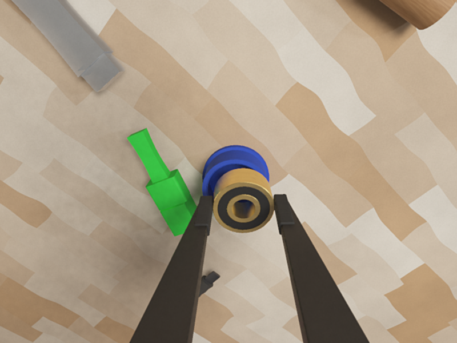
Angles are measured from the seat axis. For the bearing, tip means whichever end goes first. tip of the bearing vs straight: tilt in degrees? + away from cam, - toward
-4°
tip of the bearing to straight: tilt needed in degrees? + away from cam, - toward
+4°
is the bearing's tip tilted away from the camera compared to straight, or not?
no
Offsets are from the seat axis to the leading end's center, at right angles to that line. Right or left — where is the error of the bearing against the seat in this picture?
Right
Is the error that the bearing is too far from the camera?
No
